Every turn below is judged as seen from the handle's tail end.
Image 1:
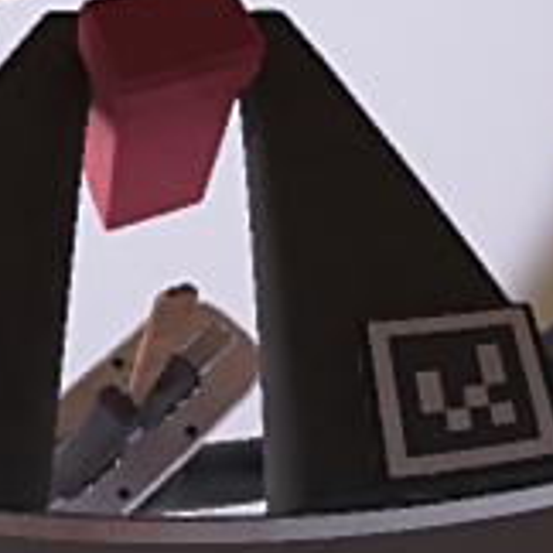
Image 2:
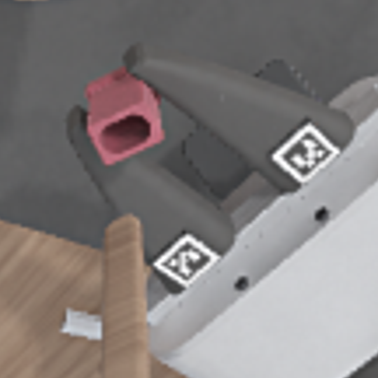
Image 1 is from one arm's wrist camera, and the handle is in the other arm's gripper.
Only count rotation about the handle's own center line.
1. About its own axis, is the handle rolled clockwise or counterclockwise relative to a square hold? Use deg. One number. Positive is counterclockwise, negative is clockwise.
25.7
